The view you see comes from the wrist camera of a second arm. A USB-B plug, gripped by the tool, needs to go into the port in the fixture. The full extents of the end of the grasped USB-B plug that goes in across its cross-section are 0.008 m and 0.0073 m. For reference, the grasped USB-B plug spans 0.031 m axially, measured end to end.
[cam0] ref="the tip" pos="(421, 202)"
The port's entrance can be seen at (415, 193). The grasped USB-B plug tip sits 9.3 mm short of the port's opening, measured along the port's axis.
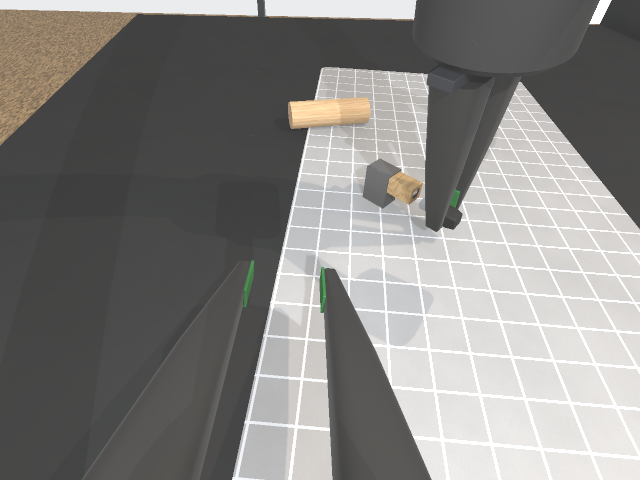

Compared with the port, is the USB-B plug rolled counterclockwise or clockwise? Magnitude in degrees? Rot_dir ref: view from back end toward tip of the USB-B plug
Unclear from this view: somewhere between 7° clockwise and 38° counterclockwise. A closer look or another angle would help.
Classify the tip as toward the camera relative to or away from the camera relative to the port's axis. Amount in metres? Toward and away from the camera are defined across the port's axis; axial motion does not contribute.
Can't tell exactly from this view: somewhere between 0.0090 m toward and 0.0020 m away. A closer look or another angle would help.
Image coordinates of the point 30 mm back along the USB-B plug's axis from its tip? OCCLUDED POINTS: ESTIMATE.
(456, 221)
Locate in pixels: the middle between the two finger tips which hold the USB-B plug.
(441, 219)
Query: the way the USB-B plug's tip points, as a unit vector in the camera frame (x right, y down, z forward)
[-0.73, -0.48, 0.48]
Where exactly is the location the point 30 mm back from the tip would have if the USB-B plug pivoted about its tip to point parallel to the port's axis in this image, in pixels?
(456, 221)
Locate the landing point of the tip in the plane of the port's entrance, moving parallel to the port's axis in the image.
(411, 197)
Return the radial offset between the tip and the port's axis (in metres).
0.0059 m
